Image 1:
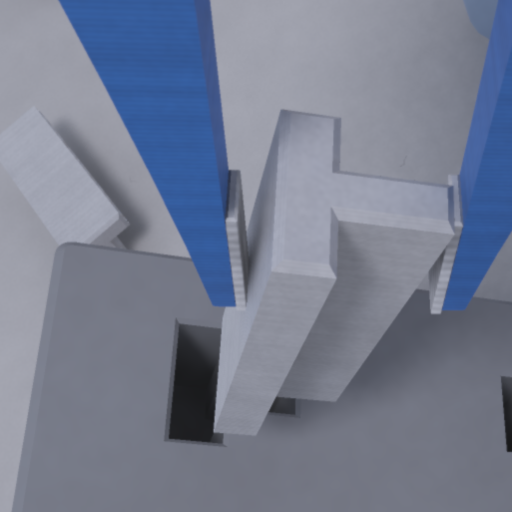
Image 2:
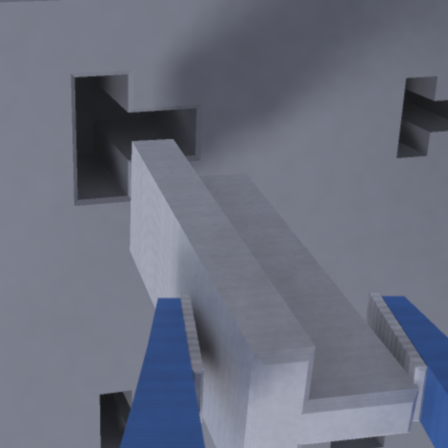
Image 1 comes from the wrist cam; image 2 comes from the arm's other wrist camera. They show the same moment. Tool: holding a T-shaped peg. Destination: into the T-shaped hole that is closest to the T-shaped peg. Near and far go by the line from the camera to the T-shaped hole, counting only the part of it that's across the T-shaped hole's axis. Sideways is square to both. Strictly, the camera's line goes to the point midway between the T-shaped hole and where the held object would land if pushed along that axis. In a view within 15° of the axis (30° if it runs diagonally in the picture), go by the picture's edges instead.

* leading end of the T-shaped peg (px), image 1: [276, 381]
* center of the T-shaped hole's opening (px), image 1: [236, 384]
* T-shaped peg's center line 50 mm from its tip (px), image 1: [344, 244]
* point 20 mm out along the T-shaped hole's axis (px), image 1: [259, 335]
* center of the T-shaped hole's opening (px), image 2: [138, 137]
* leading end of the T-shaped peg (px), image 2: [186, 191]
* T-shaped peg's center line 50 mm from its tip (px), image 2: [295, 362]
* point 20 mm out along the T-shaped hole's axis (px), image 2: [172, 170]
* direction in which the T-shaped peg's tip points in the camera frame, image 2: [-0.19, -0.48, 0.86]
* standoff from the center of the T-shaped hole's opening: 15.2 mm
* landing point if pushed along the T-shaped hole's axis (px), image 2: [160, 164]
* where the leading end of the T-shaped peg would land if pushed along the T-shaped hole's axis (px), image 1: [258, 414]

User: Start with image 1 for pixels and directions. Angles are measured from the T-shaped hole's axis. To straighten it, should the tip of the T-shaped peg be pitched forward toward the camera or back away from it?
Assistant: The tip should be pitched forward toward the camera.

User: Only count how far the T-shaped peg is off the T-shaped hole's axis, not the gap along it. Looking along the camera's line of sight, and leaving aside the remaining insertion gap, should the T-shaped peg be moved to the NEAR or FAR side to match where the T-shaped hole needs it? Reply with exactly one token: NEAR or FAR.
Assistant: FAR

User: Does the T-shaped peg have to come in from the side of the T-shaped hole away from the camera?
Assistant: No

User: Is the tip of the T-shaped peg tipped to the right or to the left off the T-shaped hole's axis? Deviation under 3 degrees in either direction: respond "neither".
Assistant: neither

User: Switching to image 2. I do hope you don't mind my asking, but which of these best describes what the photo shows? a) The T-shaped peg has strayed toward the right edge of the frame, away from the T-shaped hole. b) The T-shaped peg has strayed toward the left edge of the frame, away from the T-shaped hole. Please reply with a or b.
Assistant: a

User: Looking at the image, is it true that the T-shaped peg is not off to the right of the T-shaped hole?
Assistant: No
